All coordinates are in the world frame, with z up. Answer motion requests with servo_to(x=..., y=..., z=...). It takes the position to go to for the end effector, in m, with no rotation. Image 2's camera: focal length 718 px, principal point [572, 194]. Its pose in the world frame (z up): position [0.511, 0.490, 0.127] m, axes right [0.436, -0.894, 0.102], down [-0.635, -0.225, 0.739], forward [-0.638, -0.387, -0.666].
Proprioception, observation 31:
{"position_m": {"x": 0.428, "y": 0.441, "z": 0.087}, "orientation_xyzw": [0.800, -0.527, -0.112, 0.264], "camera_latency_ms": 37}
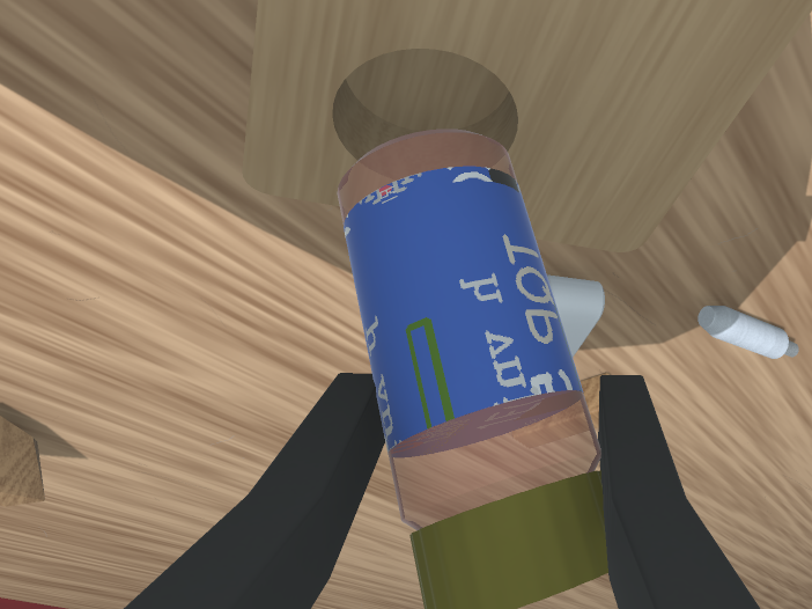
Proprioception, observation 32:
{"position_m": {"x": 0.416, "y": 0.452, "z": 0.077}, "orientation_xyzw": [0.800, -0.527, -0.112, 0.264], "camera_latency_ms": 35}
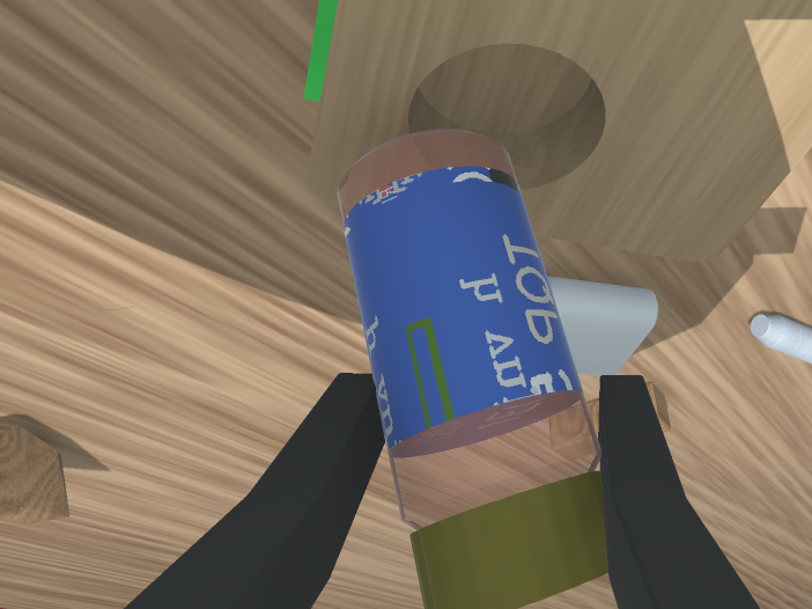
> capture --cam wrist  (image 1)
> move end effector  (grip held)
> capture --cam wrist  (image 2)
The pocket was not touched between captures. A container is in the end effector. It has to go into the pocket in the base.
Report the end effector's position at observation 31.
{"x": 0.428, "y": 0.441, "z": 0.087}

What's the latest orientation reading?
[0.800, -0.527, -0.112, 0.264]
